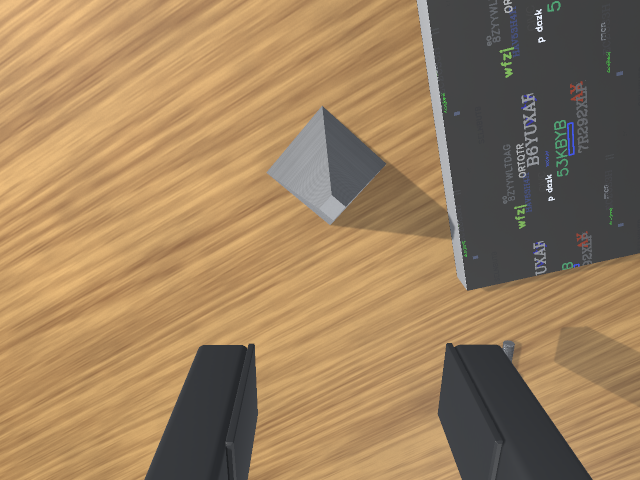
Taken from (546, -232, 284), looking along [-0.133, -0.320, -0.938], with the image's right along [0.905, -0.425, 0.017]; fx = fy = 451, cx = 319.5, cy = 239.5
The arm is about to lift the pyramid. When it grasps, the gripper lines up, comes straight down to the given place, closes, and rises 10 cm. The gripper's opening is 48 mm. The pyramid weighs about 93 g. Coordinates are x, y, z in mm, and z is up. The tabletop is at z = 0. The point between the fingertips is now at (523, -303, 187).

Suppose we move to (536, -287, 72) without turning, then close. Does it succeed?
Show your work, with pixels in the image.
Open fingertips: (291, 194) and (390, 194)
Their height above the table: 72 mm
Way in: clear.
The fingers overlap it by 18 mm from their tips.
Width at the pads: 24 mm
Once gripped, the pads press on it about 20° from head-on.
Weight: about 93 g
Center of mass: (327, 177), 0 mm horizontally from the middle of where it's gripped
The pads can hold that.
Answer: Yes

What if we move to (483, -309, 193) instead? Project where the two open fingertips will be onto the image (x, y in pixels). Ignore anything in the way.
(126, 467) and (310, 466)

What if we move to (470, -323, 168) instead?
(148, 447) and (294, 446)
